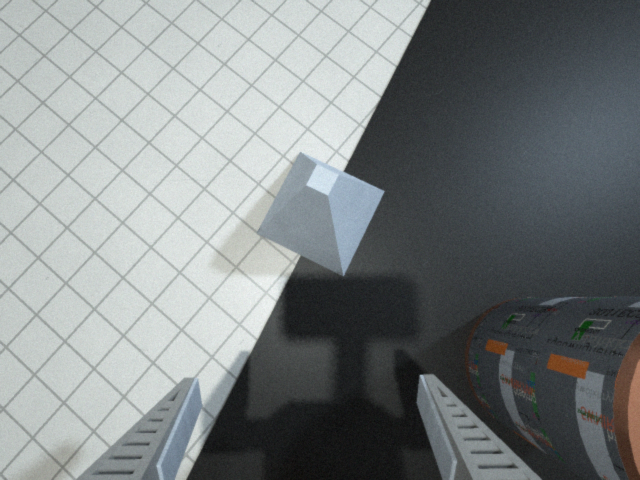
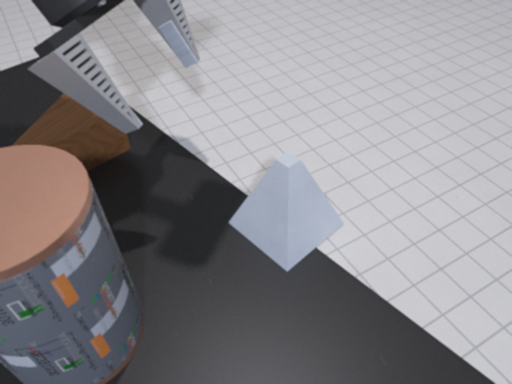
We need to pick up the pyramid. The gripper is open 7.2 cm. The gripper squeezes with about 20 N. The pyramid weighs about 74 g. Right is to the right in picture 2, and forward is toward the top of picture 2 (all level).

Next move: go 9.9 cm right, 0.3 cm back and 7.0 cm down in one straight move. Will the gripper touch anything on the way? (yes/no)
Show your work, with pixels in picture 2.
Path of the gripper's tip: (166, 93) to (317, 175)
Height above the table: 8.8 cm to 1.7 cm
After 8.6 cm, a finger hits the pyramid at (267, 187).
Answer: yes
